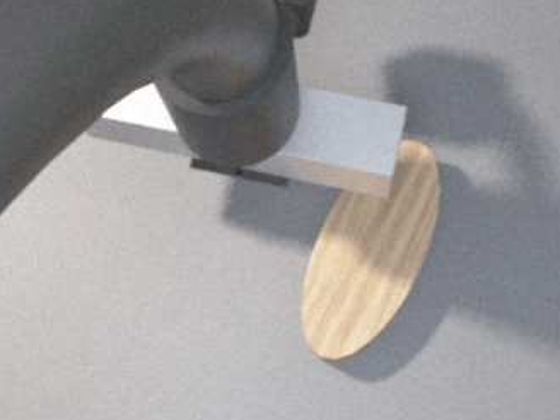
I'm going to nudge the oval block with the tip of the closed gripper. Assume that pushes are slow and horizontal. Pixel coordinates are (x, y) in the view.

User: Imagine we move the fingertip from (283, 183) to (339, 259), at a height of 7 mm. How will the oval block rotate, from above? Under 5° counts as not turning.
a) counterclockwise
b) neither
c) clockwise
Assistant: a
